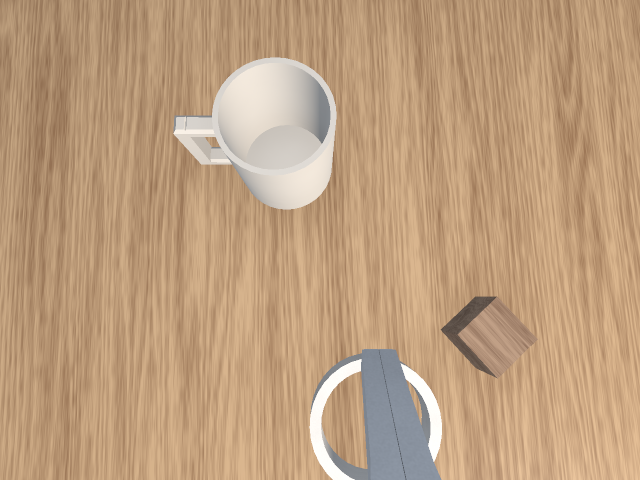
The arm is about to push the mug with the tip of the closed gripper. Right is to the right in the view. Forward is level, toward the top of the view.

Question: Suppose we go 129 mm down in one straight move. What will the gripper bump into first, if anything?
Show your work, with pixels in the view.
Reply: Path of the gripper's tip: (377, 356) to (350, 326)
Height above the table: 169 mm to 39 mm
Nothing is in the way.
Answer: Nothing
